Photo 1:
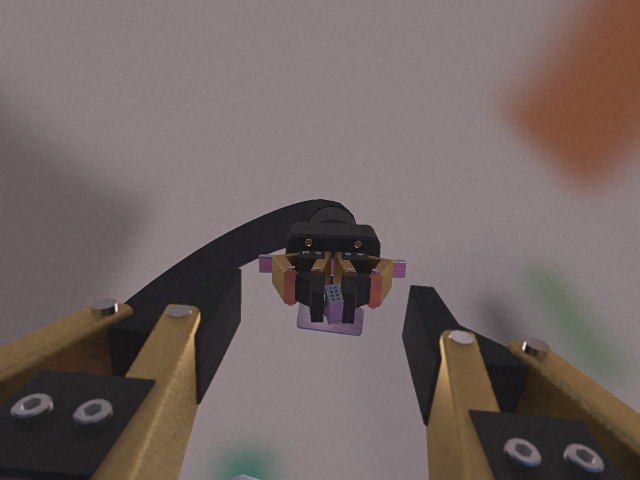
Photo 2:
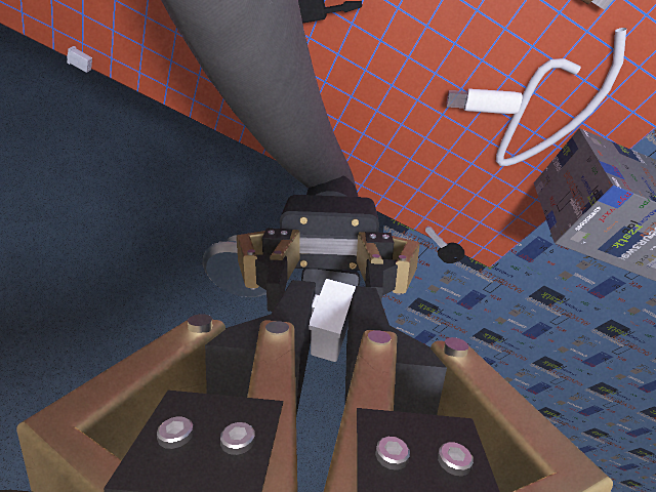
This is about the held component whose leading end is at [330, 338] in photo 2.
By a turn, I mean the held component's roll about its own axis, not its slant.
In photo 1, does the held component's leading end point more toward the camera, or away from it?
Toward
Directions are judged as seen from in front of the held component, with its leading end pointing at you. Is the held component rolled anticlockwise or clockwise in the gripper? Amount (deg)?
12 degrees anticlockwise
